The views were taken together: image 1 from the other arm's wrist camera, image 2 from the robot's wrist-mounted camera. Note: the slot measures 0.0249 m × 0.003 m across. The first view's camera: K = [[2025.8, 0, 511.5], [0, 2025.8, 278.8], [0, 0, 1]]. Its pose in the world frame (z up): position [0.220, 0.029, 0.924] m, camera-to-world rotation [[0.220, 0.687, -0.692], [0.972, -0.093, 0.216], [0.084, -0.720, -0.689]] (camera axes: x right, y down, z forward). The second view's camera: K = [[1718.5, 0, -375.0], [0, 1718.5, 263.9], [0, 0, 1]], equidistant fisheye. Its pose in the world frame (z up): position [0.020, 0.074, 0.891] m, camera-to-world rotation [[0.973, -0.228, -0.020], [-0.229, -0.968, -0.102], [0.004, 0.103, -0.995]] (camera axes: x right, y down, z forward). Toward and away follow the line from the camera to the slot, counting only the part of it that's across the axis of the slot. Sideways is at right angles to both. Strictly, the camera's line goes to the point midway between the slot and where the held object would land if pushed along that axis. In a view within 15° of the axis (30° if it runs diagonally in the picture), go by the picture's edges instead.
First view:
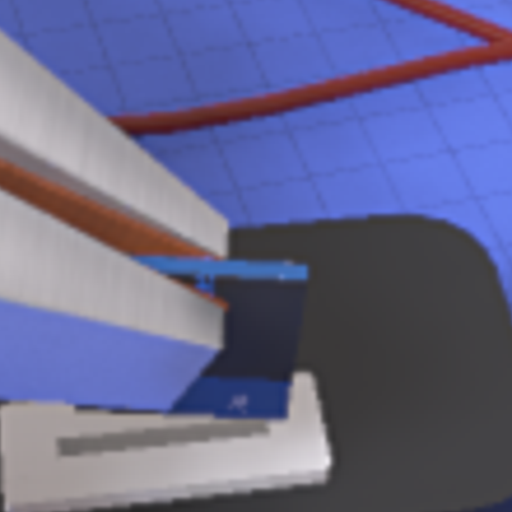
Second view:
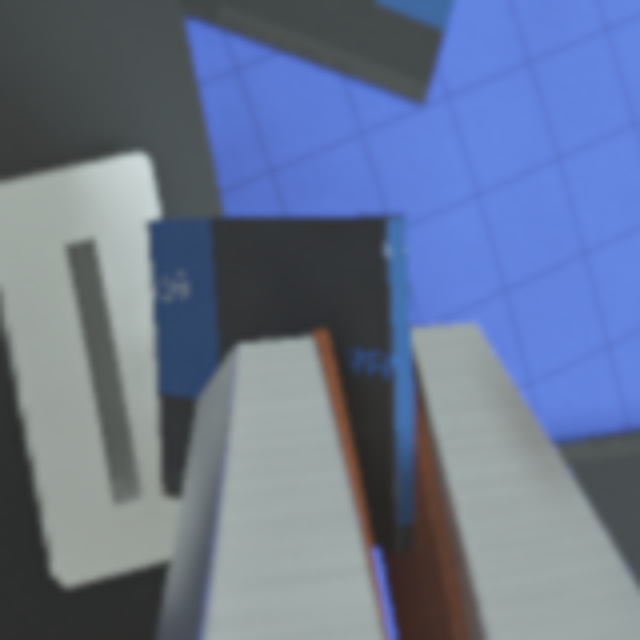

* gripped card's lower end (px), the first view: [182, 408]
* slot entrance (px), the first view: [164, 436]
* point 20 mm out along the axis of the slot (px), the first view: [157, 317]
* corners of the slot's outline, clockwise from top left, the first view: [56, 438], [266, 416], [270, 434], [58, 457]
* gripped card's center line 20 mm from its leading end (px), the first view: [187, 323]
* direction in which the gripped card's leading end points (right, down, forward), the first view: [-0.16, 0.51, 0.85]
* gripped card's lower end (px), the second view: [163, 357]
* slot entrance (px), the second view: [105, 373]
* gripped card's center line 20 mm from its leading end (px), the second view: [303, 373]
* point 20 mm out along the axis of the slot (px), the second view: [173, 415]
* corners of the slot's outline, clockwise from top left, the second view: [64, 244], [95, 237], [143, 498], [113, 506]
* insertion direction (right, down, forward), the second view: [0.00, -0.10, 0.99]
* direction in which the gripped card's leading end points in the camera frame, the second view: [-0.26, -0.02, 0.96]
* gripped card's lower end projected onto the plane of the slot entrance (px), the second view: [136, 343]
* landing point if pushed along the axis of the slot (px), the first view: [184, 456]
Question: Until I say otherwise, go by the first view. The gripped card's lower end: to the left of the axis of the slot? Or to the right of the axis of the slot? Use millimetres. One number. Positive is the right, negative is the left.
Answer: 2.3
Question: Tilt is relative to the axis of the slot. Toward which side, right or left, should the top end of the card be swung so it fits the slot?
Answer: left
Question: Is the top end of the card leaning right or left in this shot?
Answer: Right.
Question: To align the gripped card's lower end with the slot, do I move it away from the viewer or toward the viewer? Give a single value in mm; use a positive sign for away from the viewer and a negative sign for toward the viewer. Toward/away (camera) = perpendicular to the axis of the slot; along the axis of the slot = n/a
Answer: 3.2
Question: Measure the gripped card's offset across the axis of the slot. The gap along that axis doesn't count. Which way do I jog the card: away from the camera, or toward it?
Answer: away
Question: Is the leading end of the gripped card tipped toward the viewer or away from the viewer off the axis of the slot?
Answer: away
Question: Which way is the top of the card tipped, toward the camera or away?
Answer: toward
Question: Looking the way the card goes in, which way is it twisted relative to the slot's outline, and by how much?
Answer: Clockwise, 9.0°
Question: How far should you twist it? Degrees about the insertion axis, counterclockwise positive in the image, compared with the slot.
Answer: +9.0
